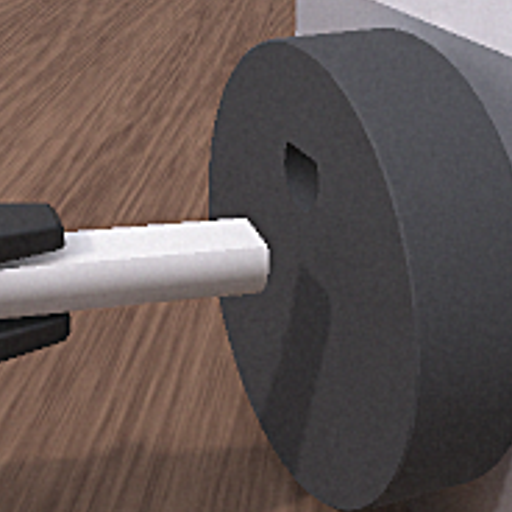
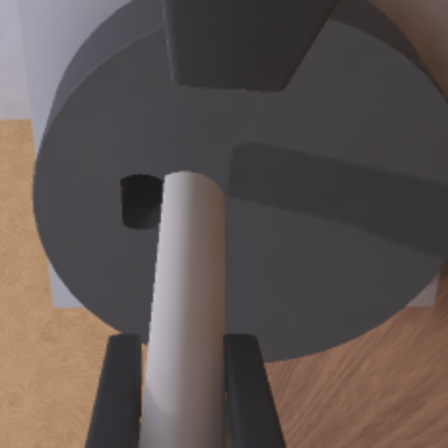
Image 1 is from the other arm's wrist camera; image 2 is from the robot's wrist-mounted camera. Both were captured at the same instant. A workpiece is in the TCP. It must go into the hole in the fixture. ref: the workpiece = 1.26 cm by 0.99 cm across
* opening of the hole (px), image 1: (300, 172)
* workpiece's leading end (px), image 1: (254, 252)
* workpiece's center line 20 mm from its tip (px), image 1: (129, 263)
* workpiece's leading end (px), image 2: (186, 201)
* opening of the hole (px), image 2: (141, 202)
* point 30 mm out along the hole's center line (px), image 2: (132, 319)
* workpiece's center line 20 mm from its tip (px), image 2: (181, 291)
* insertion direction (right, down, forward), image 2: [0.01, -0.48, 0.87]
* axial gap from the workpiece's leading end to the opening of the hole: 11.9 mm
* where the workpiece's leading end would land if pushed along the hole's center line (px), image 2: (186, 162)
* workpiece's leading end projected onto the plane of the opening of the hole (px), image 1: (323, 240)
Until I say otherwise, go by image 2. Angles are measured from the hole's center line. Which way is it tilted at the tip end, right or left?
right
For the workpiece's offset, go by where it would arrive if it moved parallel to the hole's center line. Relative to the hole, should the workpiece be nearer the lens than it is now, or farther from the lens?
Farther
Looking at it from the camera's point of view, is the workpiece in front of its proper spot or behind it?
front
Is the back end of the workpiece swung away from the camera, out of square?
Yes
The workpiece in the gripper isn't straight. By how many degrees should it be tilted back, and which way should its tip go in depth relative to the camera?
4.4°, tip away from the camera
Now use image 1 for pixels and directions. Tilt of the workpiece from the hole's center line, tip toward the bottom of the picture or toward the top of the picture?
down
